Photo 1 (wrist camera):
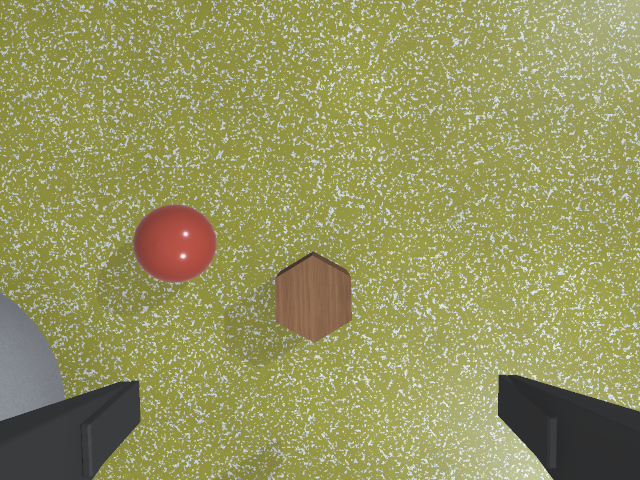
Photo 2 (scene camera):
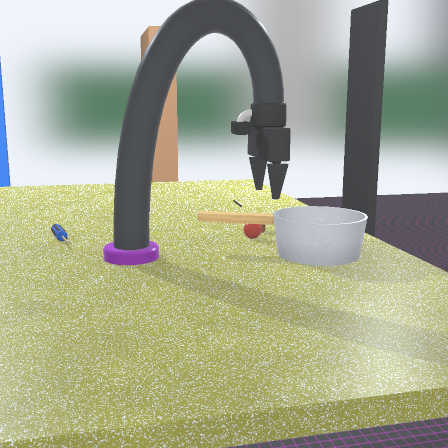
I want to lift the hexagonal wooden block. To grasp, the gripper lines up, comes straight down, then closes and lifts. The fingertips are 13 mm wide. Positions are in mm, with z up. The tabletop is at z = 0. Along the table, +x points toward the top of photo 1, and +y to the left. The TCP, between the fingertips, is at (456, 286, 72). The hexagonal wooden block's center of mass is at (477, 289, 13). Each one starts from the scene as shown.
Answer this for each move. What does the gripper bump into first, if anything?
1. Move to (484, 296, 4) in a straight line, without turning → The ball
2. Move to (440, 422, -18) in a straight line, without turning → The pan
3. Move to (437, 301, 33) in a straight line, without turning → Nothing
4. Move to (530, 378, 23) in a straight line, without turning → The pan
